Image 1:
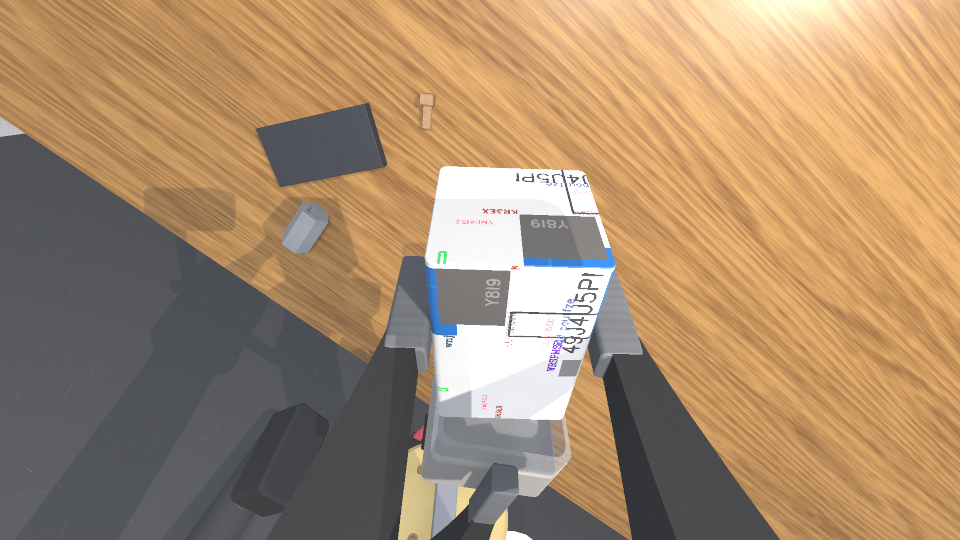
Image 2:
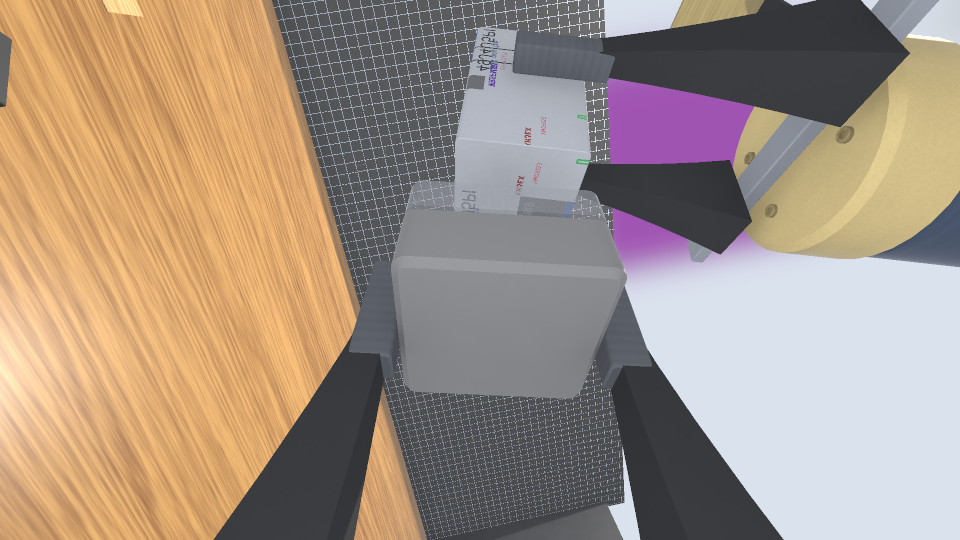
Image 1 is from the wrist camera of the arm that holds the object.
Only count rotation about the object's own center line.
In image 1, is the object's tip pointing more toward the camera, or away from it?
Away
